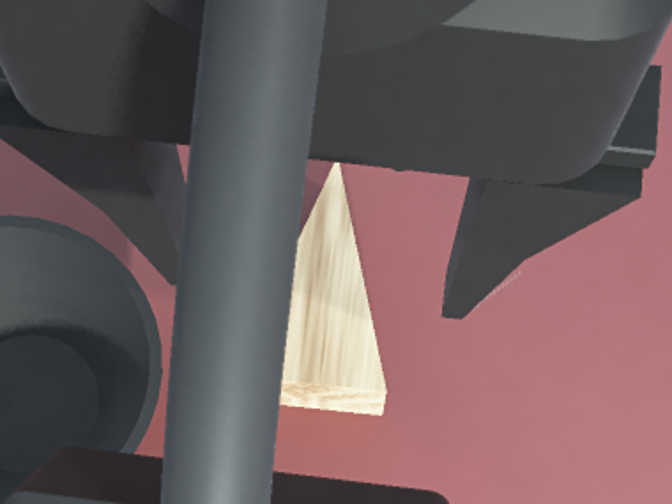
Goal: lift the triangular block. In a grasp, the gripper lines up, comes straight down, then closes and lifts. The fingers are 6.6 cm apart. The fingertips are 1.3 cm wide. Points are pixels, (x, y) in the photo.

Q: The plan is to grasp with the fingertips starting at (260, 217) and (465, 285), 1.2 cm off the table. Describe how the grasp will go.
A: It's held firmly, and lifts cleanly.
